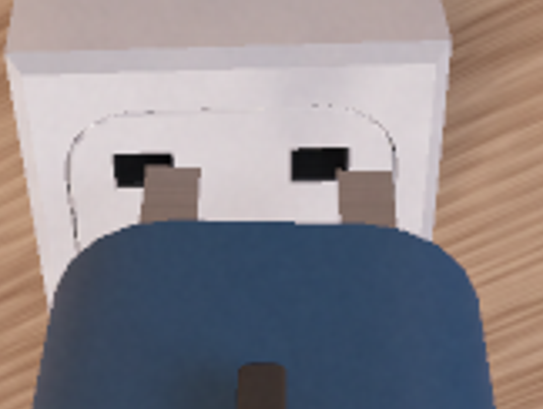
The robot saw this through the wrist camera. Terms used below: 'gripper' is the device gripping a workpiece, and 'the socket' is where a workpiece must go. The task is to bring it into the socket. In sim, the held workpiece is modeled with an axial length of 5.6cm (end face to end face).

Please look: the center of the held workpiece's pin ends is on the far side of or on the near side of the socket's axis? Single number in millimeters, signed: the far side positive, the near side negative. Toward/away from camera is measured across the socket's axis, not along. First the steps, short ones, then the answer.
Leading end at (268, 244), socket at (234, 227)
Gap along the axis ≈ 11.0 mm
Pushed straight in, it lands at (264, 189)
Its miss has a component of 36.2 px to the near side
Scale that way ≈ 6.17 px/mm
Offset = 36.2 / 6.17 = 5.9 mm
Answer: -5.9
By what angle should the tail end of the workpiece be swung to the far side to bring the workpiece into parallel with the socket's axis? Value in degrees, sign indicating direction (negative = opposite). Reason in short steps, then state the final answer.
Leading end at (268, 244)
10 mm back along its center line: (267, 298)
If it were straight, that would be at (271, 299)
The difference has a component of 1.2 px to the near side
At about 6.43 px/mm, that's 1.2 / 6.43 = 0.2 mm
Its tail end leans asin(0.2 / 10) = 1° that way, so its leading end points to the far side
Answer: +1
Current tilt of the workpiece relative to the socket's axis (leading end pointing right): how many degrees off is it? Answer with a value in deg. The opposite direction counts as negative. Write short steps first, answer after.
Leading end at (268, 244)
10 mm back along its center line: (267, 298)
If it were straight, that would be at (271, 299)
The difference has a component of 4.7 px left
At about 8.61 px/mm, that's 4.7 / 8.61 = 0.5 mm
Its tail end leans asin(0.5 / 10) = 3° that way, so its leading end points right
Answer: +3
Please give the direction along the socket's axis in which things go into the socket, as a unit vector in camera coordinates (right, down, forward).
[-0.05, -0.71, 0.71]
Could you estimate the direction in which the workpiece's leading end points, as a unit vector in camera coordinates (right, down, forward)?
[0.00, -0.69, 0.72]
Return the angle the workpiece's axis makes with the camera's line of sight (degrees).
38
